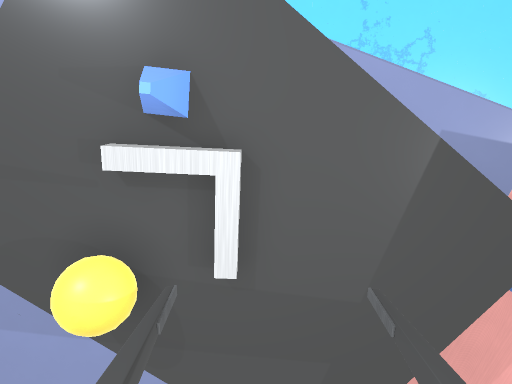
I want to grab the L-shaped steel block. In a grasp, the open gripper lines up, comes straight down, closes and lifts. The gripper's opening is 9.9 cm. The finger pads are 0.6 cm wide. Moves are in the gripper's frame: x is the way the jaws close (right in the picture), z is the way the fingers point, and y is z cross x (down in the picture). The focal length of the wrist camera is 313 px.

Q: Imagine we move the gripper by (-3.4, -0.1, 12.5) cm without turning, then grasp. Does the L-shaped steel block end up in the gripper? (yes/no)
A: yes

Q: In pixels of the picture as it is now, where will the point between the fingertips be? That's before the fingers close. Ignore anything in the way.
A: (227, 212)

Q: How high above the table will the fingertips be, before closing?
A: 0.5 cm

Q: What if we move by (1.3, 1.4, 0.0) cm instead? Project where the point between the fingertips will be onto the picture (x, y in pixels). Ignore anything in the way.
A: (295, 315)

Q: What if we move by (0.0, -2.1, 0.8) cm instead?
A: (272, 247)
